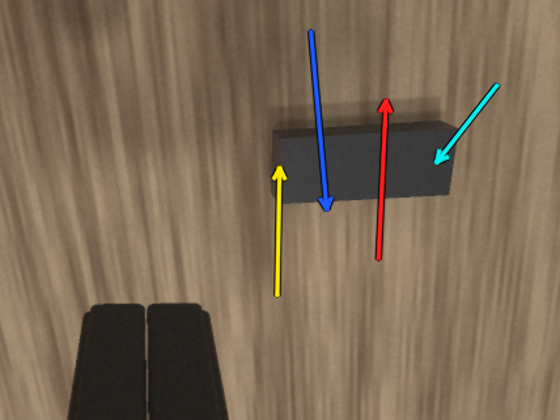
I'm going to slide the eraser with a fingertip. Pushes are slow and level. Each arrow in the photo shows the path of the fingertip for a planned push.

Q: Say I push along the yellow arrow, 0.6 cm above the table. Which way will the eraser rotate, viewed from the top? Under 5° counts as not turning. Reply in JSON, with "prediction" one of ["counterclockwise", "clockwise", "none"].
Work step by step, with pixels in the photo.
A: The push goes from [277, 295] to [279, 167].
In the photo, it goes mostly up.
The center of mass is at [359, 162].
The push's line passes left of the center of mass.
Pushing up, left of the center of mass, turns it clockwise.
Answer: {"prediction": "clockwise"}
